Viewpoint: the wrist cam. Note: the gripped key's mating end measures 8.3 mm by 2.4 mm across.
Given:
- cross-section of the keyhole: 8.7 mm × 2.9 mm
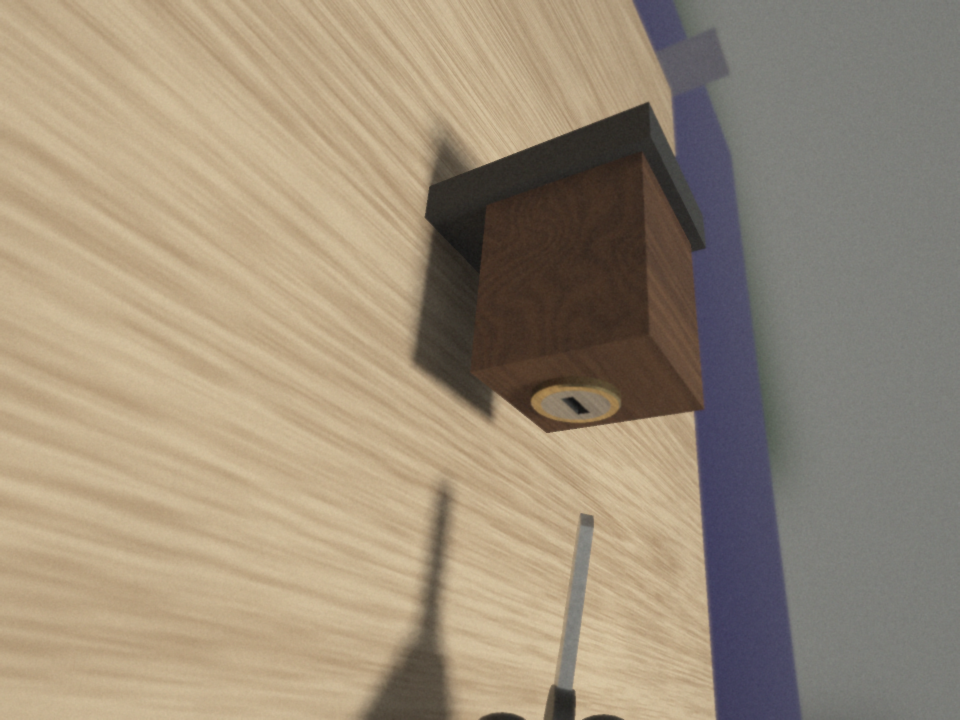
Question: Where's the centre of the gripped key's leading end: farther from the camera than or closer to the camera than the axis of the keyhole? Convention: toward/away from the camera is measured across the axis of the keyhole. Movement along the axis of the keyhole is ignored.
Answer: closer
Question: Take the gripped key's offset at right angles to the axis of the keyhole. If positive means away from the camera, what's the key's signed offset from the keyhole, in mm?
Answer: -1.0 mm
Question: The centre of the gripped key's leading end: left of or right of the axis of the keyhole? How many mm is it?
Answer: right, 2.3 mm
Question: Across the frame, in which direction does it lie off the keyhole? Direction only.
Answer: right
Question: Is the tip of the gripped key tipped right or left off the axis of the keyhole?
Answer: right
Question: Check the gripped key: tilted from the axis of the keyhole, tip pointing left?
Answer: no
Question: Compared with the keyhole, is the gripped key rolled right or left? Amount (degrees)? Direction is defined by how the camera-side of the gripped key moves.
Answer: right, 31 degrees
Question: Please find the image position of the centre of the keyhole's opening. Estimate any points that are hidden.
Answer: (575,405)
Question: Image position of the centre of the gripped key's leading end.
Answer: (586,515)
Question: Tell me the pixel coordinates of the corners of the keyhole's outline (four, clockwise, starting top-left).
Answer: (560,398), (573,396), (590,412), (578,414)
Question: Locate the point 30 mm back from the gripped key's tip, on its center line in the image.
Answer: (562,688)
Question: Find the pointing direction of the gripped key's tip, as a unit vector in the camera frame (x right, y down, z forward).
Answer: [0.20, -0.88, 0.44]
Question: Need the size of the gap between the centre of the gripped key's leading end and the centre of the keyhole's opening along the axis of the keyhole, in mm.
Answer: 23.3 mm
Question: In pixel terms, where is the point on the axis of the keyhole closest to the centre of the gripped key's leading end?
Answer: (573,516)
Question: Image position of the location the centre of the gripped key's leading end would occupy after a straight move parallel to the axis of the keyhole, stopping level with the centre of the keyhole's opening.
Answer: (587,403)
